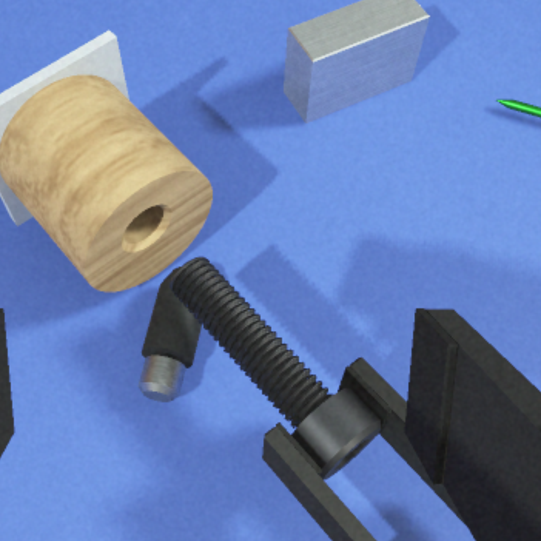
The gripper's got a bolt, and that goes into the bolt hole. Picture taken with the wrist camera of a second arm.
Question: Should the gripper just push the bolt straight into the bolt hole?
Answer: Yes. It's lined up and straight, so guide it straight in.
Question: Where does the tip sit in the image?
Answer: (188,273)
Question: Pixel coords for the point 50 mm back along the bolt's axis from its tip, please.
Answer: (290,386)
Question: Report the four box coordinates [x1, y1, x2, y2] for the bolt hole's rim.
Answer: [126, 209, 167, 247]
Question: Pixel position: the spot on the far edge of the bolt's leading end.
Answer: (194,280)
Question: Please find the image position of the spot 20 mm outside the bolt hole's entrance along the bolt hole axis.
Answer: (183,268)
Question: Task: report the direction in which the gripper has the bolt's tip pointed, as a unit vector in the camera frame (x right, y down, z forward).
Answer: [-0.62, -0.68, 0.38]
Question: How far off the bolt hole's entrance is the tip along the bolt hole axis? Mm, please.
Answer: 22.4 mm
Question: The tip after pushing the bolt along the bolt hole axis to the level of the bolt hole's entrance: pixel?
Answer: (147,228)
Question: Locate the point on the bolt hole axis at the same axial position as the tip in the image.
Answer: (187,273)
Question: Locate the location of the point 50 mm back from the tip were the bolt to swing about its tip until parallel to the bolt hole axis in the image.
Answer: (291,386)
